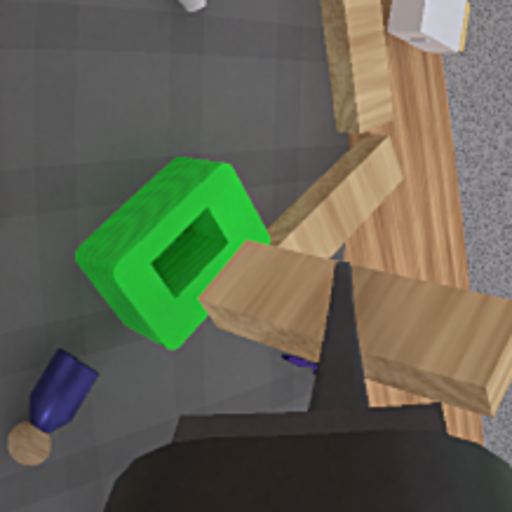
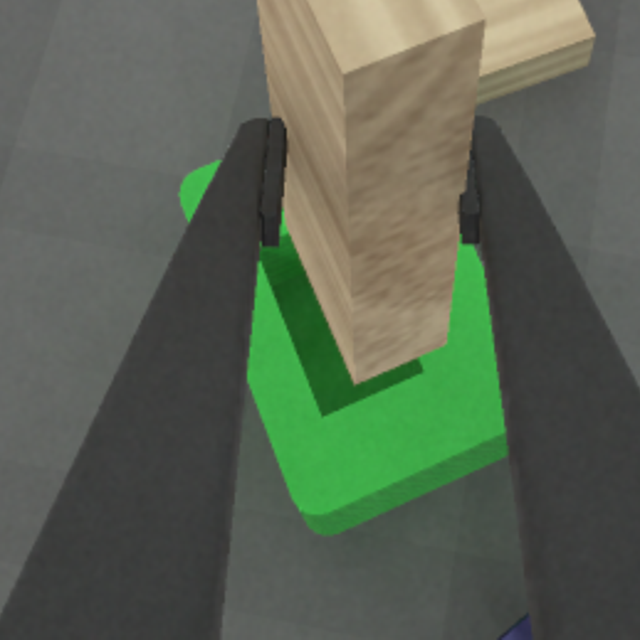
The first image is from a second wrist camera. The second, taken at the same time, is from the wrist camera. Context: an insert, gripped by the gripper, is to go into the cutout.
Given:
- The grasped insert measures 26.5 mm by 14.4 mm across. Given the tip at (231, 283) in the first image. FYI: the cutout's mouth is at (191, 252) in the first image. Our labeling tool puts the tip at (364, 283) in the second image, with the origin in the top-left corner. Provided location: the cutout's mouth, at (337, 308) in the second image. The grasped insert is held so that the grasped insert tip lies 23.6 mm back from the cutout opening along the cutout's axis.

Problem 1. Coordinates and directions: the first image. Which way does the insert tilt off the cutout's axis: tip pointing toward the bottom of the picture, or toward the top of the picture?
down
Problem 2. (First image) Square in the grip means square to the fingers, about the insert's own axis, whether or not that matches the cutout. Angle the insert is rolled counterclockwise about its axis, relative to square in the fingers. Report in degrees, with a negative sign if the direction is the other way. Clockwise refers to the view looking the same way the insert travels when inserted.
+23
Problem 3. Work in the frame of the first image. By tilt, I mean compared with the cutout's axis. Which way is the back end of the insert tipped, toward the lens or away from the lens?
Away from the lens
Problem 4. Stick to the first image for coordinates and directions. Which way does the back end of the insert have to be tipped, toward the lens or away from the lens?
Toward the lens
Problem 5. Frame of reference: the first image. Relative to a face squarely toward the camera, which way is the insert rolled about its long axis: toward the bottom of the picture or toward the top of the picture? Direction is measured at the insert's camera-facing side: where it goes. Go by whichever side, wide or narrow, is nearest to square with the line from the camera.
up
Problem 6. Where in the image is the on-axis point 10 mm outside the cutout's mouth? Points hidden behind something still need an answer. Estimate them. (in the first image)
(208, 258)
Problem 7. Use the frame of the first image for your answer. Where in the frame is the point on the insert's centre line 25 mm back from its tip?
(290, 300)
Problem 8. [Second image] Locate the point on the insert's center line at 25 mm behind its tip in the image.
(362, 218)
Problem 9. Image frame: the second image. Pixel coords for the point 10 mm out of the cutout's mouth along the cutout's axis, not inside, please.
(334, 292)
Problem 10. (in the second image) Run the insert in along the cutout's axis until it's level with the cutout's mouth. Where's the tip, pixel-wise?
(369, 320)
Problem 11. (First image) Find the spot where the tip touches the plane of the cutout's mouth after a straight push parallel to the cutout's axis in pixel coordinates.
(189, 268)
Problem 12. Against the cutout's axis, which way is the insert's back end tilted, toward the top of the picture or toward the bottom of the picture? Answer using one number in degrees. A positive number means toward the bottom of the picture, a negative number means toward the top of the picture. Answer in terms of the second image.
-5
